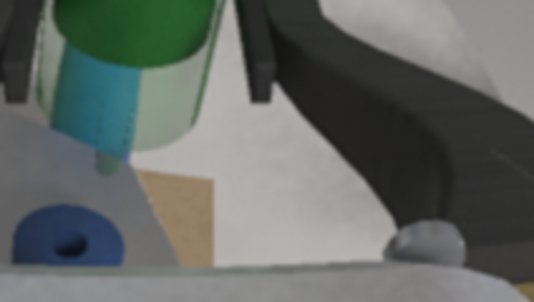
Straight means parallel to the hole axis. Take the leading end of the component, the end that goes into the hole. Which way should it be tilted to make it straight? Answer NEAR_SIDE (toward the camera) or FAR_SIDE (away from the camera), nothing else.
NEAR_SIDE

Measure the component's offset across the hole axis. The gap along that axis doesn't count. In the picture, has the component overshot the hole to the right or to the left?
It has overshot to the right.

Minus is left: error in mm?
4.0 mm

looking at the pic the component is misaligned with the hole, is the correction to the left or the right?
to the left
